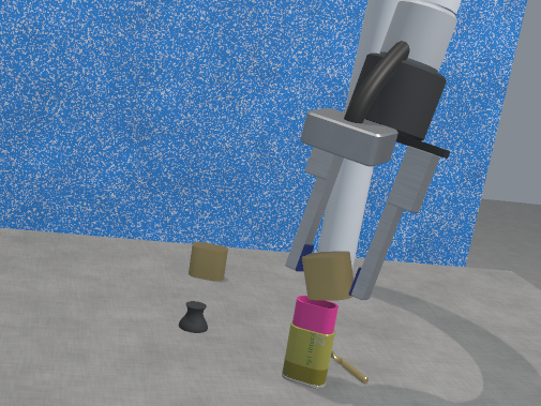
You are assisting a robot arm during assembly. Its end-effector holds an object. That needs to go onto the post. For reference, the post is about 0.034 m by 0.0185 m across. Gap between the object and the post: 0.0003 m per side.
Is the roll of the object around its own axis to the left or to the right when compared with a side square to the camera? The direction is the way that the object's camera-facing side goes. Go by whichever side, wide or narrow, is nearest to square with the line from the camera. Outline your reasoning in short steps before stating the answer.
Across its lower end, its midline runs from (310, 296) to (353, 296)
Square to the camera, that would run from (306, 299) to (356, 293)
So it's rolled about 31° to the left
=> Left
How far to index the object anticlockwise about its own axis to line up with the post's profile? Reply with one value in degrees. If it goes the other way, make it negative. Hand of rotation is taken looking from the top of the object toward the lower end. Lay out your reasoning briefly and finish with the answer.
Across its lower end, its midline runs from (310, 296) to (353, 296)
Matched to the post, that would run from (307, 297) to (355, 294)
So it's rolled about 14° clockwise
=> 14
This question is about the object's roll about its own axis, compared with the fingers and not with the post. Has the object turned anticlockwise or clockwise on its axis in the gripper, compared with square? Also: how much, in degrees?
Clockwise, 1 degree
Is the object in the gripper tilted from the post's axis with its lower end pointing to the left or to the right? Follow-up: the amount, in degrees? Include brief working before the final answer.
Lower end at (331, 296)
30 mm back along its center line: (326, 259)
If it were straight, that would be at (338, 260)
The difference has a component of 11.9 px to the left
At about 1.29 px/mm, that's 11.9 / 1.29 = 9.2 mm
Its top leans asin(9.2 / 30) = 18° that way, so its lower end points to the right
=> Right, 18 degrees
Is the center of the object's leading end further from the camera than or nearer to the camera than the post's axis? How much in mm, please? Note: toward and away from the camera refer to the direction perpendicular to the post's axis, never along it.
Hard to tell from this view: somewhere between 11.0 mm nearer and 1.0 mm further. A closer look or another angle would help.
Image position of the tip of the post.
(317, 302)
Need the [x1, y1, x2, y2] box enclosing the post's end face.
[296, 295, 338, 309]
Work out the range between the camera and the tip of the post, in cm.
67.4 cm
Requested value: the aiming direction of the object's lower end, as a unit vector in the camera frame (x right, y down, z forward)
[0.16, 0.97, 0.16]
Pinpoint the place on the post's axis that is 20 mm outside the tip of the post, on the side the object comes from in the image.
(321, 278)
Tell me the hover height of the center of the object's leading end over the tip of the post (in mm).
7.8 mm
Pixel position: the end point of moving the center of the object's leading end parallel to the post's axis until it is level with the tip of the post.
(329, 305)
